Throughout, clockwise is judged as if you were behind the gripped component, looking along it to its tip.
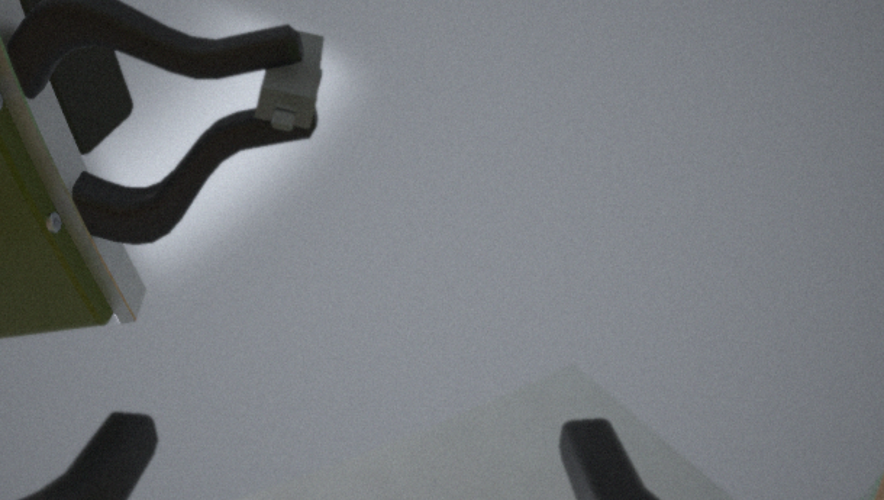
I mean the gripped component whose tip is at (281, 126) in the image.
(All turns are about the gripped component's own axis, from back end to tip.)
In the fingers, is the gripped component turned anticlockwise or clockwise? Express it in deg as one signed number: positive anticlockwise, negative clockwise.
24.8
